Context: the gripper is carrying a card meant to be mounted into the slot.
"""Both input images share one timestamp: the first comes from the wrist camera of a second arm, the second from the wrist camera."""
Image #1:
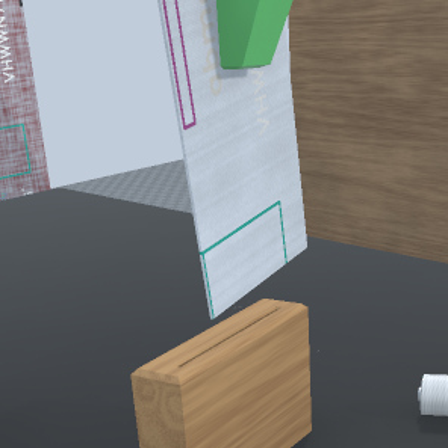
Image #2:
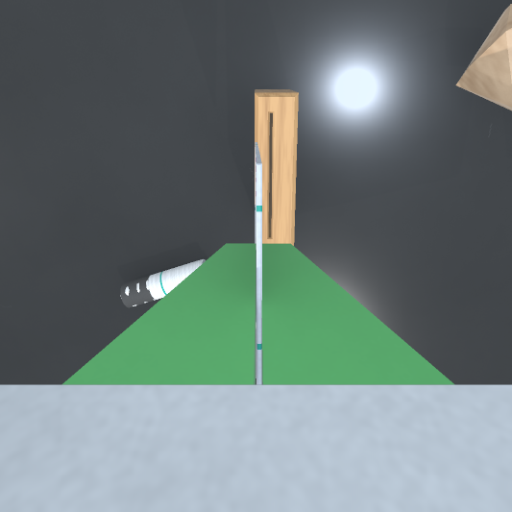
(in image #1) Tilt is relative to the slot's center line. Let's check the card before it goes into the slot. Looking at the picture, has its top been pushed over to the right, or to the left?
Left
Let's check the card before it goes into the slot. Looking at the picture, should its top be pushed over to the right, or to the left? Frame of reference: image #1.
Right
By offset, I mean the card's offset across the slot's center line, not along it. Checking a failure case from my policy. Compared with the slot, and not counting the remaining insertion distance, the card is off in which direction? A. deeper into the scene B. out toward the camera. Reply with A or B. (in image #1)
A
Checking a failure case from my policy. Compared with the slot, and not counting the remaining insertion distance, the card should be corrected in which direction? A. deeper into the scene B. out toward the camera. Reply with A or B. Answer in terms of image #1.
B
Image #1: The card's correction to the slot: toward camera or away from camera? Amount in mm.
Toward camera, 4.4 mm.
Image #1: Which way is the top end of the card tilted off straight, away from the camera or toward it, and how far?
Toward the camera, 6 degrees
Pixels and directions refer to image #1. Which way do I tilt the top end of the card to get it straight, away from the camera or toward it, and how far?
Away from the camera, 6 degrees
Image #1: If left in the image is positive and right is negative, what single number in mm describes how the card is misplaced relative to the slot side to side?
-10.2 mm
